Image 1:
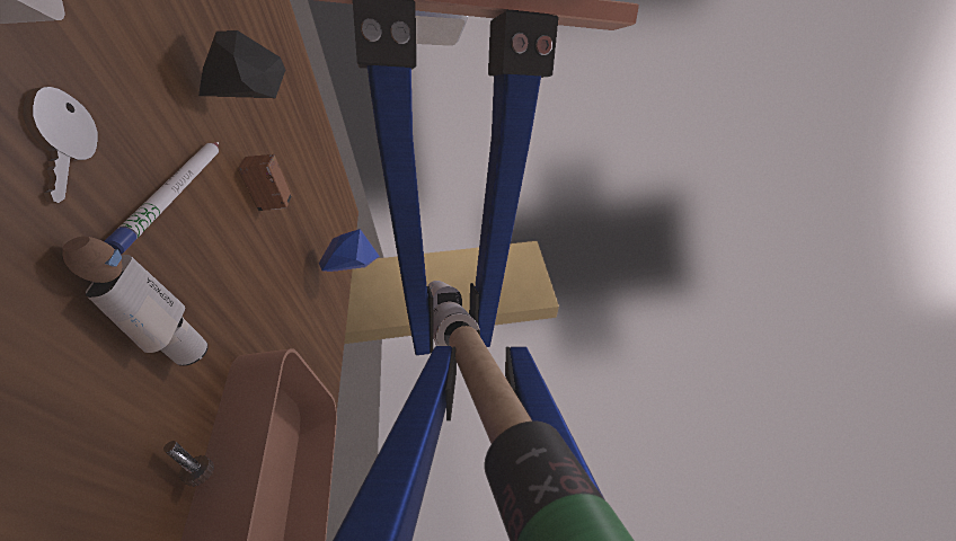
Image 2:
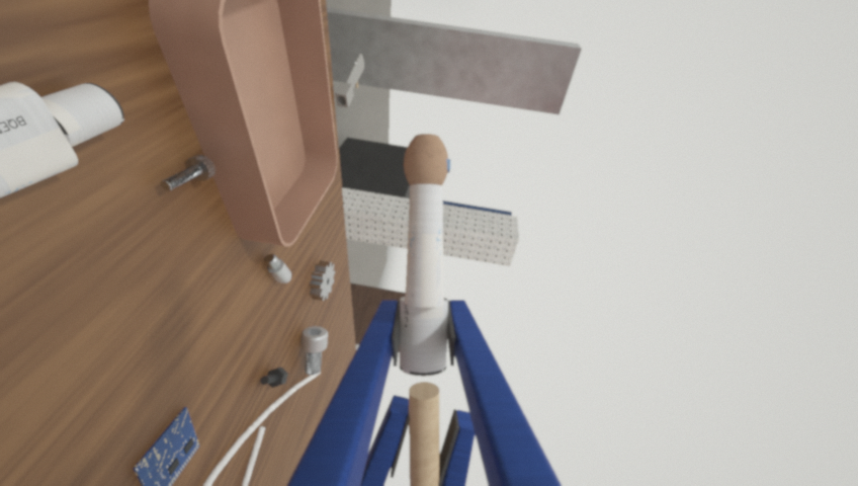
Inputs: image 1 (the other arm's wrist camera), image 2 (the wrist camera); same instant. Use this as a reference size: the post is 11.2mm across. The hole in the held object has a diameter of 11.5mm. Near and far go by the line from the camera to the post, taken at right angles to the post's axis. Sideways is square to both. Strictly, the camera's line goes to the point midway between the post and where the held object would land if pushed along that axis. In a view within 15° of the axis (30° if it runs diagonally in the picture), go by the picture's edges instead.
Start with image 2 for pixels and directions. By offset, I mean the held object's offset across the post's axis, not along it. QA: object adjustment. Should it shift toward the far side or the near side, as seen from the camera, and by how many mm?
Near side, 2 mm
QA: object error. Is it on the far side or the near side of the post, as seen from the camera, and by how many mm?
Far side, 2 mm
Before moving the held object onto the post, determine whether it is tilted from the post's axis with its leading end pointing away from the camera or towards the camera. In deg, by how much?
9 deg towards
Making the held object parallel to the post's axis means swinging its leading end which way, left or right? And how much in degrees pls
1 deg right
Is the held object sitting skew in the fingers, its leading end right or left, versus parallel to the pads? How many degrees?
1 deg left
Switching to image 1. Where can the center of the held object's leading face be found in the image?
(458, 335)
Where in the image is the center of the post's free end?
(464, 340)
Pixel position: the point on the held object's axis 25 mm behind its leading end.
(448, 320)
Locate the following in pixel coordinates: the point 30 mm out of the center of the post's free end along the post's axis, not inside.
(449, 311)
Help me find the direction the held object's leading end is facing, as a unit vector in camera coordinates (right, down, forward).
[0.24, 0.12, -0.96]
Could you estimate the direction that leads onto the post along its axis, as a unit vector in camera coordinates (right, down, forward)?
[0.26, 0.27, -0.93]
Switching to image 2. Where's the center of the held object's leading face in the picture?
(422, 367)
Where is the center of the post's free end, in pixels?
(424, 390)
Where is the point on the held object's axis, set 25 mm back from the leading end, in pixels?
(424, 298)
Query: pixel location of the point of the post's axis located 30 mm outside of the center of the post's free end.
(423, 310)
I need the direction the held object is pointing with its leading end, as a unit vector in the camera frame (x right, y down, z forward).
[-0.02, 1.00, 0.02]
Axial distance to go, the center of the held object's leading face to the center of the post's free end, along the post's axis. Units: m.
0.008 m
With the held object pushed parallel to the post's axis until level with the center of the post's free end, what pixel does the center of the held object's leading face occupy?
(422, 387)
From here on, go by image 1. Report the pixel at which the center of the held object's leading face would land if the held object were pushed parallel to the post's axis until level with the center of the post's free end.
(463, 344)
